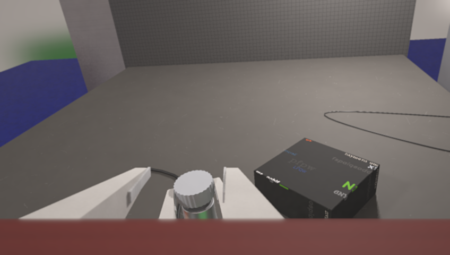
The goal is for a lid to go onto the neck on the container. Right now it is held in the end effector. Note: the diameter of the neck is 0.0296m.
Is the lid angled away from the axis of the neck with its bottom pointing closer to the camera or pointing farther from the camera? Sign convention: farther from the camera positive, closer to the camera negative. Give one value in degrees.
0.7

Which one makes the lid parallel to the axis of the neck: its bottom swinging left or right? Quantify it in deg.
Left, 3.5 deg

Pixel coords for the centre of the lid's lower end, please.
(196,194)

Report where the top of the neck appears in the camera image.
(197,201)

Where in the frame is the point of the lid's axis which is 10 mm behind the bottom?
(194,185)

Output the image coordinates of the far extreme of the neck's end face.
(195,192)

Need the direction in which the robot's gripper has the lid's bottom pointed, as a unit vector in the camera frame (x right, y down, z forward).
[0.15, 0.87, 0.46]

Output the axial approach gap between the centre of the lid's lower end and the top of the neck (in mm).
6.8 mm

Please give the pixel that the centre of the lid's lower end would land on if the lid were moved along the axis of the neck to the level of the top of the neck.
(197,200)

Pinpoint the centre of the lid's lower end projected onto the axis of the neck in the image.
(196,195)

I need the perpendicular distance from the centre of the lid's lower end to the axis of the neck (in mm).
1.7 mm
